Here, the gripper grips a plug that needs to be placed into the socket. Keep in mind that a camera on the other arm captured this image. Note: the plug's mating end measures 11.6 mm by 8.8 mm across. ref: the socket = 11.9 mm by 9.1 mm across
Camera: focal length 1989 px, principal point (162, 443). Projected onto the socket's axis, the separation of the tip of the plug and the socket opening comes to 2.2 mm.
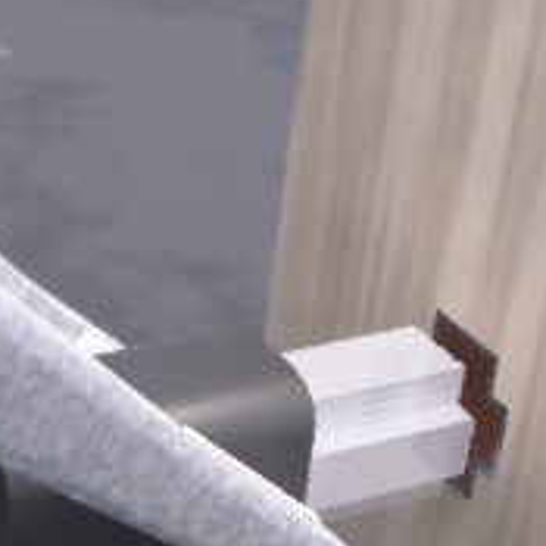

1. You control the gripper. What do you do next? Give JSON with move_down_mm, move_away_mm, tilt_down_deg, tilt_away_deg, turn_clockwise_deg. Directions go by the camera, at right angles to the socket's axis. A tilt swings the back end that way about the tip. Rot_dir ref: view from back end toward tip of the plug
{"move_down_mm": 0.1, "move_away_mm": -0.1, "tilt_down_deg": 0, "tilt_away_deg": 0, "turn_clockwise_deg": 0}
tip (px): (430, 409)
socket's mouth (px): (453, 405)
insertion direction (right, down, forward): [0.88, -0.20, 0.44]
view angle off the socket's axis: 56 deg
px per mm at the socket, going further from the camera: 7.3
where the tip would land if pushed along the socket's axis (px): (453, 404)
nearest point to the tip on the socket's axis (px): (431, 410)
